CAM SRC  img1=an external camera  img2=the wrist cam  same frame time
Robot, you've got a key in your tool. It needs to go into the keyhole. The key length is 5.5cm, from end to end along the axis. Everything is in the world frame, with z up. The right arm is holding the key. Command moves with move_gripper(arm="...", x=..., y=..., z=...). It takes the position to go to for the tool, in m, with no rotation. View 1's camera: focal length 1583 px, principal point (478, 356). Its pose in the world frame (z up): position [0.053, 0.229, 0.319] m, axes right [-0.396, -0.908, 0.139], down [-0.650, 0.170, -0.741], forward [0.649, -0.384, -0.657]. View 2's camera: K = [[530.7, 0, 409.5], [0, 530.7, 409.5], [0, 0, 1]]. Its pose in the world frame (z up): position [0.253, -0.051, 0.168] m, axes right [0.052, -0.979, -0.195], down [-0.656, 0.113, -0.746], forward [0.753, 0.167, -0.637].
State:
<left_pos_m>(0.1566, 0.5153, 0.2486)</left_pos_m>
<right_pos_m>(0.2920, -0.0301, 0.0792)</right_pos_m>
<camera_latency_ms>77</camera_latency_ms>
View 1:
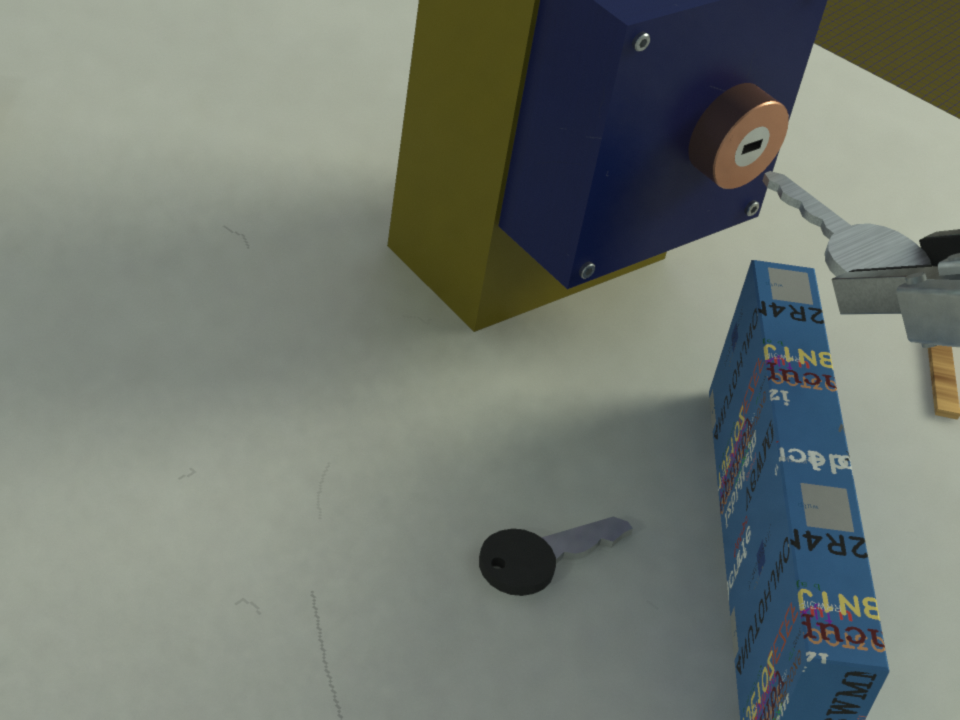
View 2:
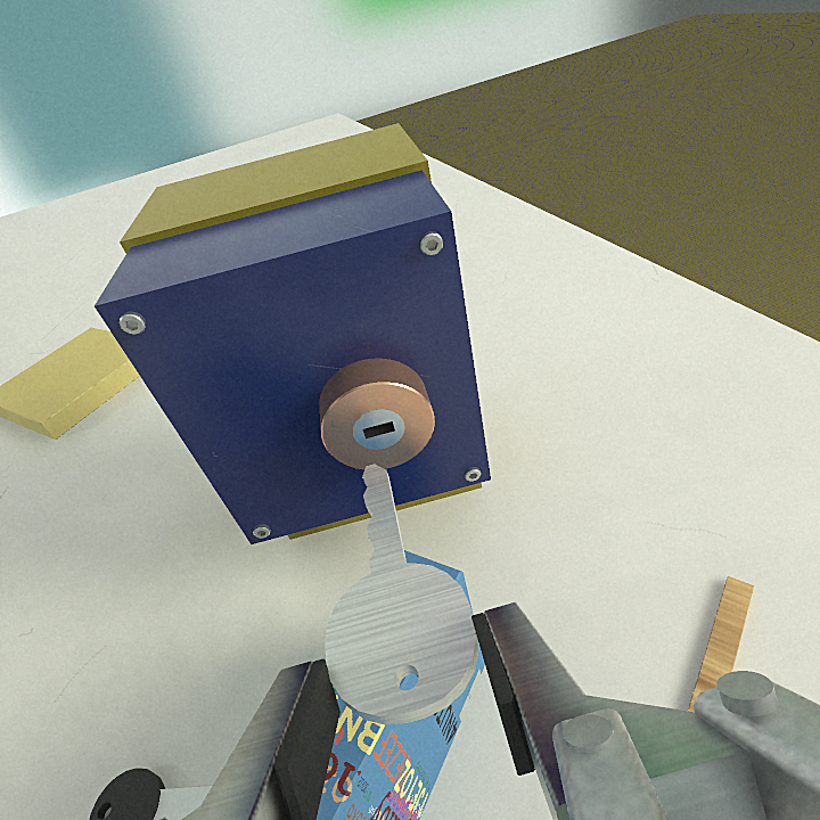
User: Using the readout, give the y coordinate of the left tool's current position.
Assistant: 0.5153
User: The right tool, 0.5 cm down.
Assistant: move_gripper(arm="right", x=0.2920, y=-0.0301, z=0.0742)
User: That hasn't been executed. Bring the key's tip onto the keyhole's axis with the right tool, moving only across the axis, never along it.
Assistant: move_gripper(arm="right", x=0.2928, y=-0.0337, z=0.0814)
